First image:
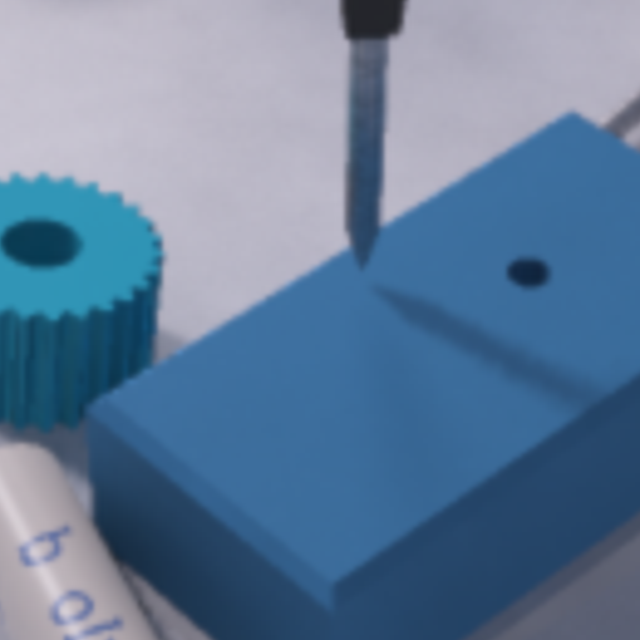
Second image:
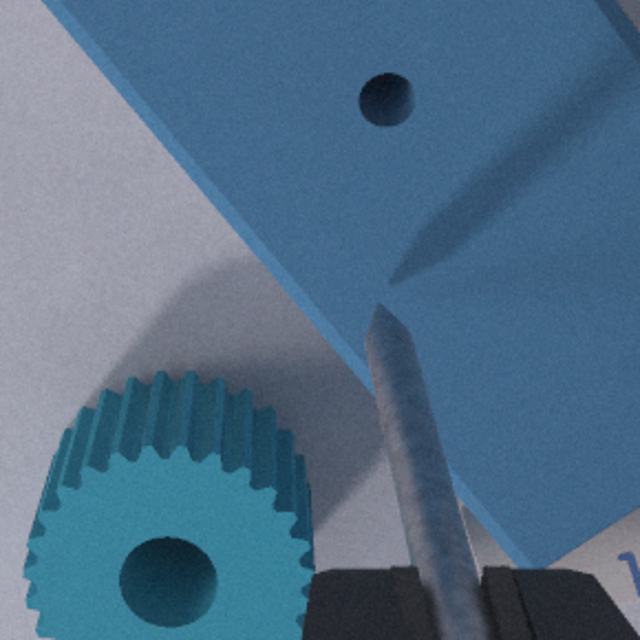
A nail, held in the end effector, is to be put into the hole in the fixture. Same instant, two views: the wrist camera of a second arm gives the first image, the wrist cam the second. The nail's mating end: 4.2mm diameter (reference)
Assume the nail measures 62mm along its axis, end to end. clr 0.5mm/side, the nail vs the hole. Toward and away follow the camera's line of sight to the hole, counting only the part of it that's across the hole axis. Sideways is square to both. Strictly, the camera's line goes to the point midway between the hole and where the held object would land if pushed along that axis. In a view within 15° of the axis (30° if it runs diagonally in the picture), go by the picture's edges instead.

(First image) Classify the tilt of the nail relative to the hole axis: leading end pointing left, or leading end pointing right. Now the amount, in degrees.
1° right
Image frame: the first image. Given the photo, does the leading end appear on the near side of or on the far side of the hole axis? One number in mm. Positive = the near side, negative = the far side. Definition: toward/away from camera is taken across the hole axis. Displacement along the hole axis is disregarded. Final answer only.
3.5
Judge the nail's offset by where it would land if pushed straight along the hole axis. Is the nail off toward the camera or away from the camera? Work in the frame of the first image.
toward the camera
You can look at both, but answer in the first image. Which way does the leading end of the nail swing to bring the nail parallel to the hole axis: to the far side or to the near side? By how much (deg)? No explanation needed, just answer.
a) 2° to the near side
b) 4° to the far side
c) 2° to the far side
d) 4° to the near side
c
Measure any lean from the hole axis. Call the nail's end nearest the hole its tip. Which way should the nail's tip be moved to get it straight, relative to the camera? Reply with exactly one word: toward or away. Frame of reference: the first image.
away
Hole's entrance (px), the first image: x=528, y=272
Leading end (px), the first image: x=361, y=269
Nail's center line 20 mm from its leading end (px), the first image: x=365, y=127
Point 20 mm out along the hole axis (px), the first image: x=547, y=134
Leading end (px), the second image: x=379, y=306
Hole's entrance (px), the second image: x=387, y=100
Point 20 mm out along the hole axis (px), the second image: x=430, y=193
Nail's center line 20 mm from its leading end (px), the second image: x=411, y=436
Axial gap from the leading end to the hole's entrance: 1.8 mm
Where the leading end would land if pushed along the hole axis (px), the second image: x=376, y=296
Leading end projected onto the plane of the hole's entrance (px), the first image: x=361, y=280
